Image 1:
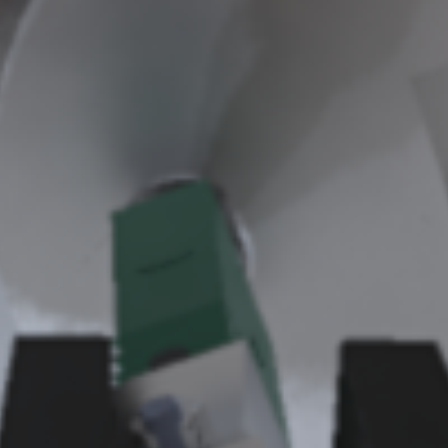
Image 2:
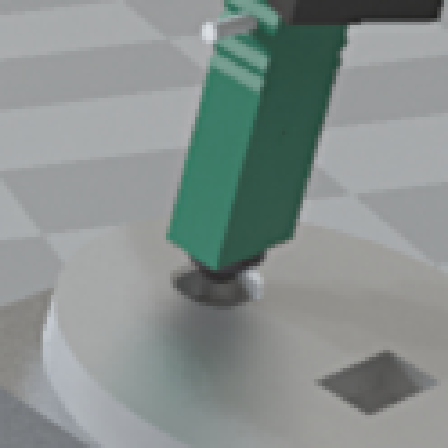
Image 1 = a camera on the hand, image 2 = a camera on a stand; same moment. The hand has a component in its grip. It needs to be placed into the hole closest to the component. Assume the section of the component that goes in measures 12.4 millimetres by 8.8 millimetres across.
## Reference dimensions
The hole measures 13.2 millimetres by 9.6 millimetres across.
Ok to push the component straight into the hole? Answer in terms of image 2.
Yes. It's lined up and straight, so push it straight in.
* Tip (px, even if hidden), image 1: [189, 254]
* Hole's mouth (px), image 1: [188, 249]
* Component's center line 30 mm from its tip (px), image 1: [207, 403]
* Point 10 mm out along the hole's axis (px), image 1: [193, 293]
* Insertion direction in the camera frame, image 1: [-0.02, -0.46, 0.89]
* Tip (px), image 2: [220, 274]
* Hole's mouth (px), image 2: [218, 282]
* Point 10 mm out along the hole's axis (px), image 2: [234, 218]
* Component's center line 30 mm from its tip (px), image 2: [271, 79]
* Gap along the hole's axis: 1.3 mm
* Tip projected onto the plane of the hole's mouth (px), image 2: [218, 283]
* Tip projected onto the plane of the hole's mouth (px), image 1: [189, 248]
